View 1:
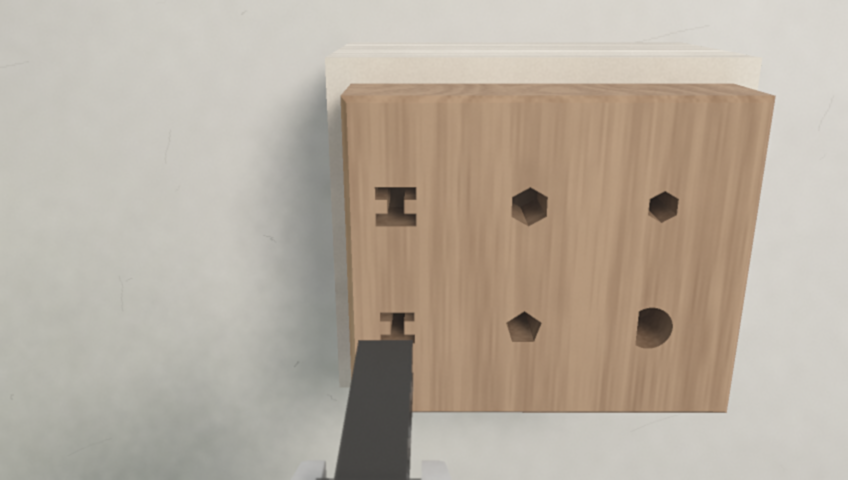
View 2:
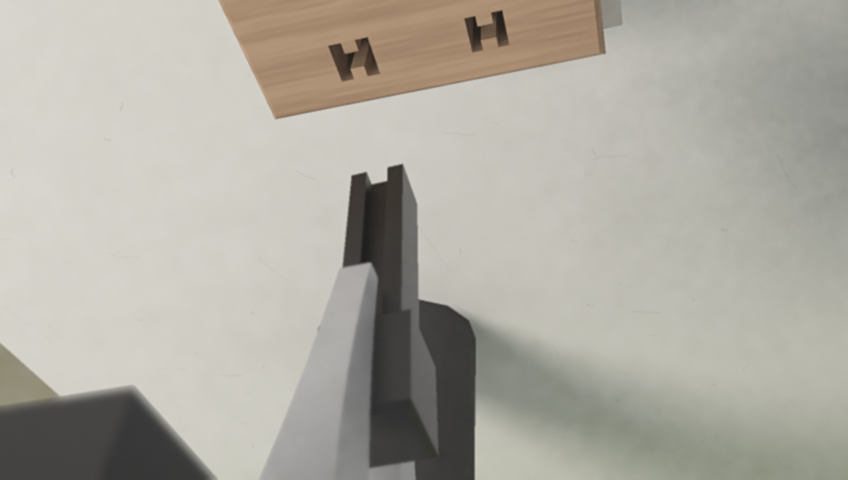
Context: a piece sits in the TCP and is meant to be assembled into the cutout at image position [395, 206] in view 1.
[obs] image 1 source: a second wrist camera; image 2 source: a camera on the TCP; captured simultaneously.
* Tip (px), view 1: [386, 362]
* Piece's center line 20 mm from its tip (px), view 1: [379, 425]
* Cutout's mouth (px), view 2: [354, 59]
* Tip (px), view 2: [385, 188]
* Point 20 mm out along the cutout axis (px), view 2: [343, 100]
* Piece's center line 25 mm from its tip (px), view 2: [381, 275]
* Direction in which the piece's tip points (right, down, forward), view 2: [-0.02, -0.67, 0.74]
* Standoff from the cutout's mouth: 59.3 mm
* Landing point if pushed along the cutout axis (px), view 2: [407, 46]
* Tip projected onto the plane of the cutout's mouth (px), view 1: [398, 259]

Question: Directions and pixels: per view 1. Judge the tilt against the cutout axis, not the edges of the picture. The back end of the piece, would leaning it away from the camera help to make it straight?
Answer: No

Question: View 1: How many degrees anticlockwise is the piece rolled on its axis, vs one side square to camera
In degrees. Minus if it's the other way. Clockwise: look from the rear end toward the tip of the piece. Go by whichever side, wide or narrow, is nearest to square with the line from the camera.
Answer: 6

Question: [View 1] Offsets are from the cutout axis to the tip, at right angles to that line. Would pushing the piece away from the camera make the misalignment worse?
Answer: Yes

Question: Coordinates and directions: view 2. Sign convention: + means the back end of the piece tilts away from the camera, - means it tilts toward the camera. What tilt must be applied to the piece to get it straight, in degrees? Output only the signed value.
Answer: +2

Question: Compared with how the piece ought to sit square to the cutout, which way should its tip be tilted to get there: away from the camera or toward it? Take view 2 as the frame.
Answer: Toward it
